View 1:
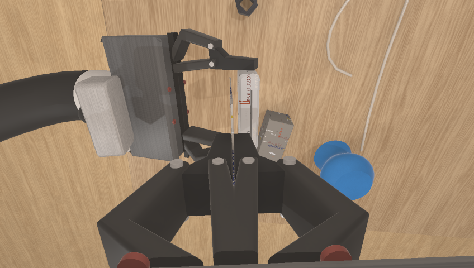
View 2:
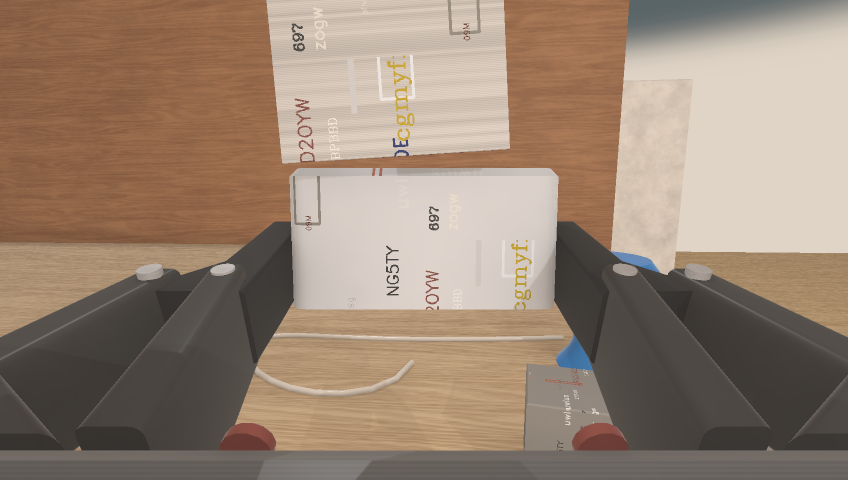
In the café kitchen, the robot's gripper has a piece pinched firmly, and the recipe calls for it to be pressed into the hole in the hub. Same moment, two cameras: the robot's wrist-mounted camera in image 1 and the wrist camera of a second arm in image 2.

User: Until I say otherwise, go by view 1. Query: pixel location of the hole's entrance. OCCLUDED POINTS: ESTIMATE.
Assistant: (251, 120)
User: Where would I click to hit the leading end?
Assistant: (230, 109)
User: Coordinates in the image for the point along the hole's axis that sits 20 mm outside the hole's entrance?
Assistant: (253, 130)
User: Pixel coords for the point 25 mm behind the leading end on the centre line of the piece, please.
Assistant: (231, 118)
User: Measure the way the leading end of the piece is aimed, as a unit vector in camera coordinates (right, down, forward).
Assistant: [-0.04, -0.38, 0.93]
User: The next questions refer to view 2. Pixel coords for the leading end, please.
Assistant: (396, 156)
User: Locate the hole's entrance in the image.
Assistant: (440, 170)
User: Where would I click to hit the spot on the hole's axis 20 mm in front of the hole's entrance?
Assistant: (440, 97)
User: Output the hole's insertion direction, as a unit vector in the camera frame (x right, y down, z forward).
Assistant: [0.00, 0.99, 0.10]
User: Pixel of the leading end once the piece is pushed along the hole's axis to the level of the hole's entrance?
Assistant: (396, 164)
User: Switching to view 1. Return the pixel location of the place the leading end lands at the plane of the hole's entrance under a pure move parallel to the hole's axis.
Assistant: (230, 108)
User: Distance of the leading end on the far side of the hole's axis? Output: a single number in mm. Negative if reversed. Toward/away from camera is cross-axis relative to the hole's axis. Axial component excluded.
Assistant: -13.4
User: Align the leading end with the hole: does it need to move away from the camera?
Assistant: yes
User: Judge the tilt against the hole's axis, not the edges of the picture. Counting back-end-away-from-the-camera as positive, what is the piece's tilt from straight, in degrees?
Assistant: -4 degrees
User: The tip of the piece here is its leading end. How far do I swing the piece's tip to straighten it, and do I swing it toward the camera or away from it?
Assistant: 4°, toward the camera
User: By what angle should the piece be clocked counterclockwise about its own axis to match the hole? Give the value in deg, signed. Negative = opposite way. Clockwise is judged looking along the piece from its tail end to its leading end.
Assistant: 0
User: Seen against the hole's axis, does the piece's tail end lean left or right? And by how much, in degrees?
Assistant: 1 degree right
